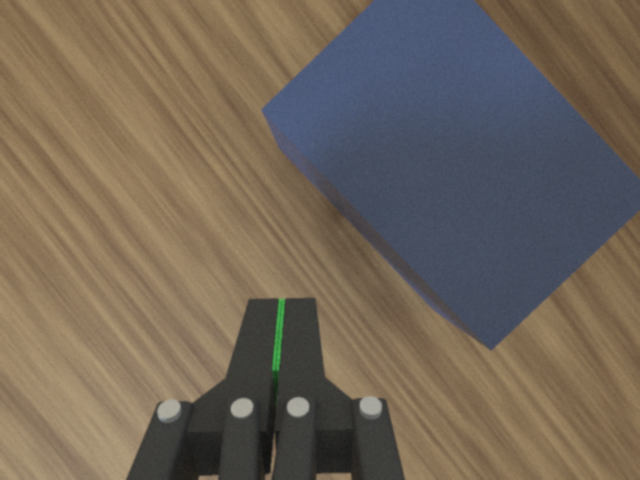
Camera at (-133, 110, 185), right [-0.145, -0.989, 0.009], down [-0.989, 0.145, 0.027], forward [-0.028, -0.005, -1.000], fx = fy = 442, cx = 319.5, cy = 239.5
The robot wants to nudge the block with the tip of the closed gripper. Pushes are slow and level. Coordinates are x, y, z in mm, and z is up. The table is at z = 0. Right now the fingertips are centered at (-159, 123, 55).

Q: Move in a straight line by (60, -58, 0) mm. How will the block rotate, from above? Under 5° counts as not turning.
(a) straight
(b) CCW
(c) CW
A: c

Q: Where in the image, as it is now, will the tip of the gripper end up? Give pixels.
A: (448, 88)

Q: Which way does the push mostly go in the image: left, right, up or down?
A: up
